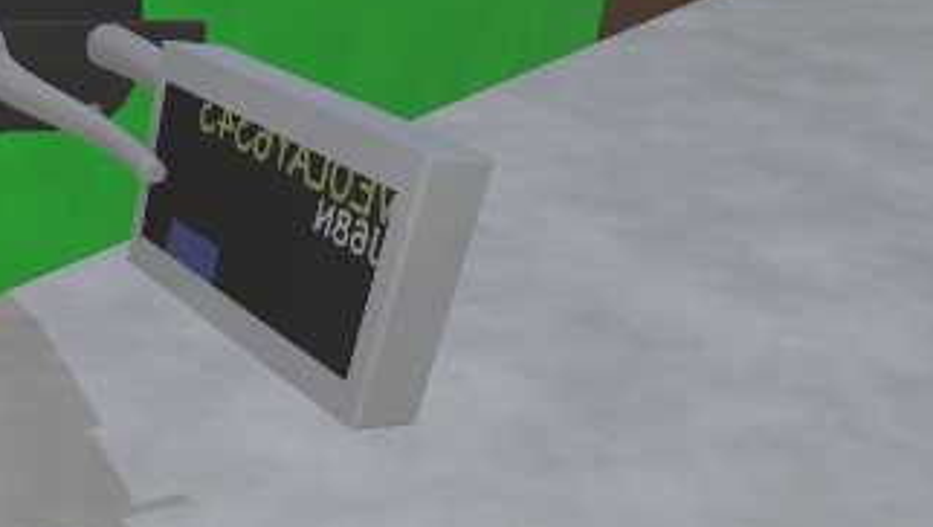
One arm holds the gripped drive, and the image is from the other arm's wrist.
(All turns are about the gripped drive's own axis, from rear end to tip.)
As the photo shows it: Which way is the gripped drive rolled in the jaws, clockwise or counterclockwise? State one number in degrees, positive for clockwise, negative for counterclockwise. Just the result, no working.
6
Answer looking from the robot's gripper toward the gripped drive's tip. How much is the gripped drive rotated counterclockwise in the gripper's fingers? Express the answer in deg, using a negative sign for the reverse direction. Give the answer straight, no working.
6
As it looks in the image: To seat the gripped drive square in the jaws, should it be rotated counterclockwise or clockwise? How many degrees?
Counterclockwise, 6°
